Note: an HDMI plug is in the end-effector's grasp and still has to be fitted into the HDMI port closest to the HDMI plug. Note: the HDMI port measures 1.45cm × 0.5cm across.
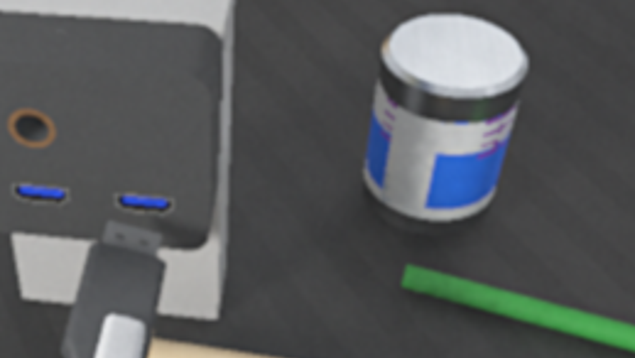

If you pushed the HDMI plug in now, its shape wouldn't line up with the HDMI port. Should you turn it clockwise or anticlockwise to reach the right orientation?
Turn it anticlockwise.
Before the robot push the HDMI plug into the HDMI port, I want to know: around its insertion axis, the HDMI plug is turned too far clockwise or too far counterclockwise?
Too far clockwise
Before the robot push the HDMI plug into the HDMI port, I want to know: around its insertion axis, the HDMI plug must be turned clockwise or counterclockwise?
Counterclockwise
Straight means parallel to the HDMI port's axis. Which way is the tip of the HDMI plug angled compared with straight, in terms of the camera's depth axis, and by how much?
Toward the camera, 4°
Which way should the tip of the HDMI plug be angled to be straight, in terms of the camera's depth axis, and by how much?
Away from the camera, 4°
